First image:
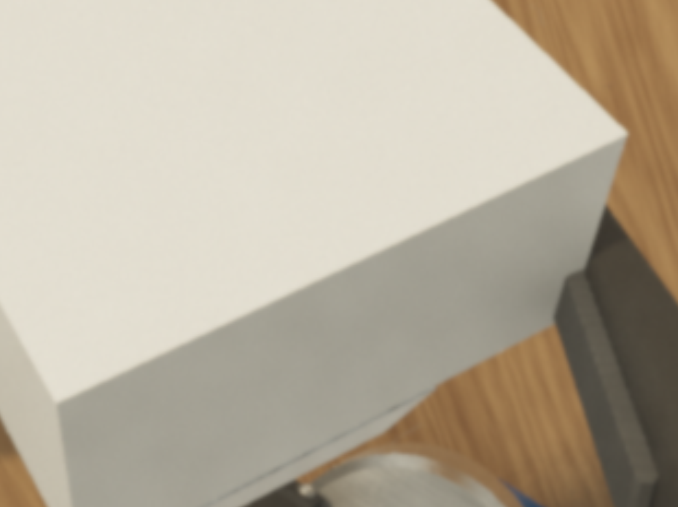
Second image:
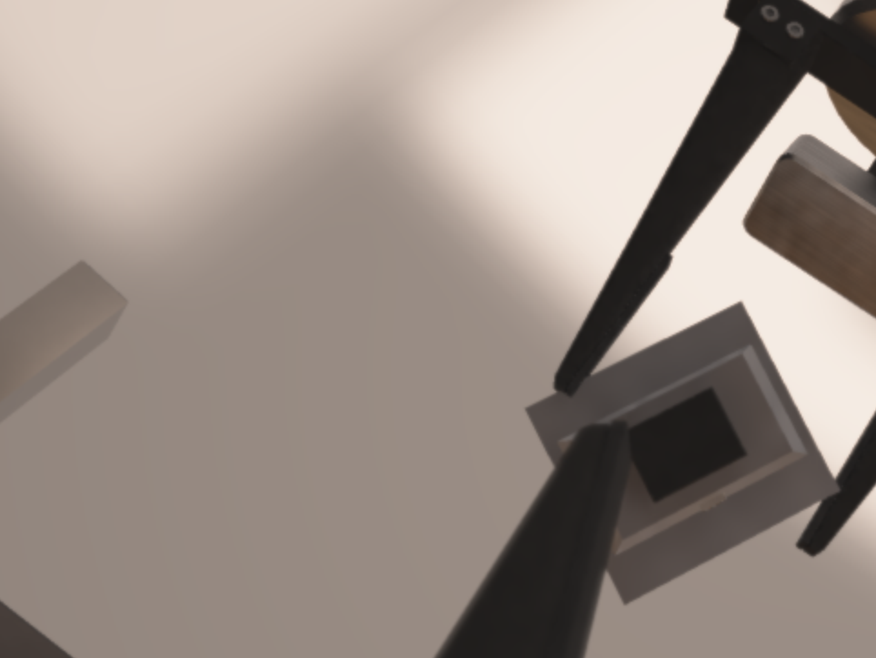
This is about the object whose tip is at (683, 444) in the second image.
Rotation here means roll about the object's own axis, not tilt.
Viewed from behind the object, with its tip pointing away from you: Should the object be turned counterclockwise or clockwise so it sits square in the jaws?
clockwise
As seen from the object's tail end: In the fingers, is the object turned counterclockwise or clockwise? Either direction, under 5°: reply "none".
counterclockwise
